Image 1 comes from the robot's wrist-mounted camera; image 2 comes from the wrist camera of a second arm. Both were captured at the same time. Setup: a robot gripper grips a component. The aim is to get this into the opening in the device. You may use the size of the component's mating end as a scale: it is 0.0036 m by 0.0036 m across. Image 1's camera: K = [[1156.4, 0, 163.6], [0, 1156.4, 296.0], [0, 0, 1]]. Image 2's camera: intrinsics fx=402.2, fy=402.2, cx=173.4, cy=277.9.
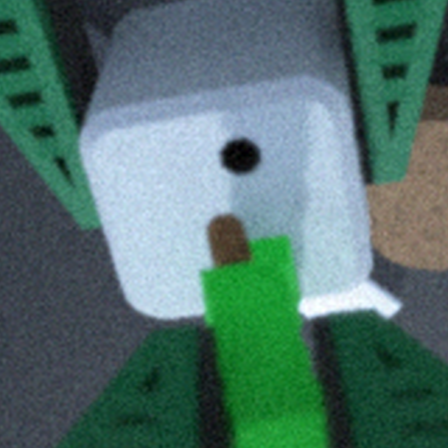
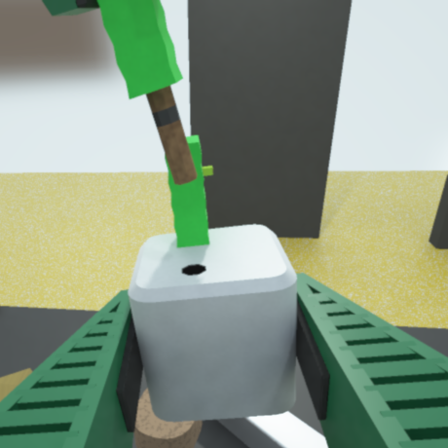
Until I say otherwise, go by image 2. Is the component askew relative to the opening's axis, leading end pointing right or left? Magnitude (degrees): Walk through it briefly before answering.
Leading end at (186, 180)
20 mm back along its center line: (143, 42)
If it were straight, that would be at (169, 35)
The difference has a component of 27.0 px left
At about 7.28 px/mm, that's 27.0 / 7.28 = 3.7 mm
Its back end leans asin(3.7 / 20) = 11° that way, so its leading end points right
=> 11° right
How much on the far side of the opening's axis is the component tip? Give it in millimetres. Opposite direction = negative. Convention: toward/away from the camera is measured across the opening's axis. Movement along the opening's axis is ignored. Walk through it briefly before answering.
Image 2: leading end at (186, 180), opening at (193, 269)
Image 1: leading end at (224, 229), opening at (240, 156)
Let g be the gap along the axis, d the offset away from image 2's camera, and s the offset to the right in image 2
s ≈ 0.5 mm
In image 2 it looks 14.3 mm out along the axis: 0.9 g + 0.44 d = 14.3
In image 1 it looks 7.0 mm out along the axis: 0.49 g + 0.83 d + 0.27 s = 7.0
Solving: g = 16.7 mm, d = -1.6 mm
=> -1.6
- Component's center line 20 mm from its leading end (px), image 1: (254, 349)
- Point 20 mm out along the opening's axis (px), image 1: (231, 260)
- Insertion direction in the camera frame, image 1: [0.10, -0.59, 0.80]
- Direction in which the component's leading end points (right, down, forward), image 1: [-0.08, -0.54, 0.84]
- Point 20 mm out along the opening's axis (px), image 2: (180, 157)
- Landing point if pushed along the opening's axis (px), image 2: (196, 272)
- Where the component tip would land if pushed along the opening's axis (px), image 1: (233, 146)
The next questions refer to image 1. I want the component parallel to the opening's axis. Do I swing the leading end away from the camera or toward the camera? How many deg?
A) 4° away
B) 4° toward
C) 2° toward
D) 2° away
B
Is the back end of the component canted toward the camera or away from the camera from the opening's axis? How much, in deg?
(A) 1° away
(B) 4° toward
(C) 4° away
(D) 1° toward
B
